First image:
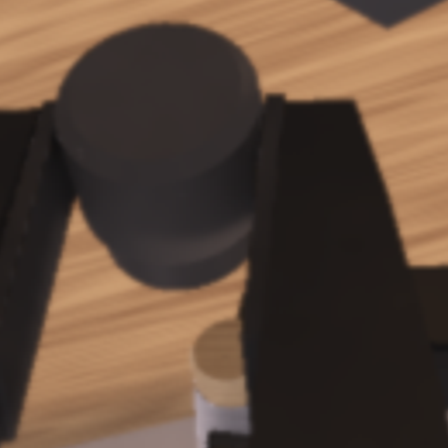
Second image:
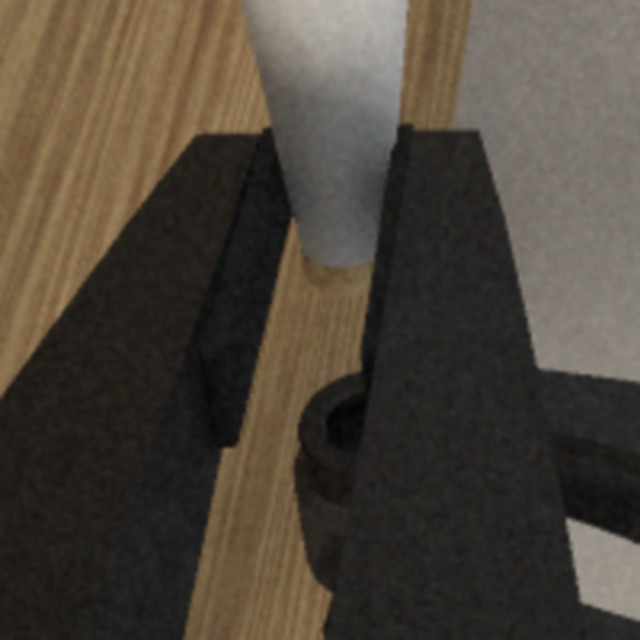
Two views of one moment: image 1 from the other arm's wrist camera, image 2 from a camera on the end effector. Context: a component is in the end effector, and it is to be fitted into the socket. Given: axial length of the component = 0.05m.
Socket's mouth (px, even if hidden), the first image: (184, 223)
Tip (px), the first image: (228, 349)
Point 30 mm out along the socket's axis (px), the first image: (214, 358)
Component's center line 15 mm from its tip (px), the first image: (243, 412)
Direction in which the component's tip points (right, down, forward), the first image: [-0.06, -0.70, -0.71]
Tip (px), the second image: (346, 270)
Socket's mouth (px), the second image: (367, 419)
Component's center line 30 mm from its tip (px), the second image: (330, 60)
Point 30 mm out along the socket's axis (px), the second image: (343, 236)
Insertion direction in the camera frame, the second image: [0.04, 0.86, 0.51]
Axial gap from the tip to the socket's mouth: 26.8 mm
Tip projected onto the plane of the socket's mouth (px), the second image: (368, 432)
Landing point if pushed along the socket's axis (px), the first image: (203, 227)
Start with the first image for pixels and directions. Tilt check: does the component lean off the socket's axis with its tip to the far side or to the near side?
Far side
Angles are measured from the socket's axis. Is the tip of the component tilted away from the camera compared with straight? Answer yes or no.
yes
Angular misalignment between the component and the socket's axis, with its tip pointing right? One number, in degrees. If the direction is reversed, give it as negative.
-1
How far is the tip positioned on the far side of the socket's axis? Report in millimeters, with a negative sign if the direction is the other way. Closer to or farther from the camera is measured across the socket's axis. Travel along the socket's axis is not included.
-1.1
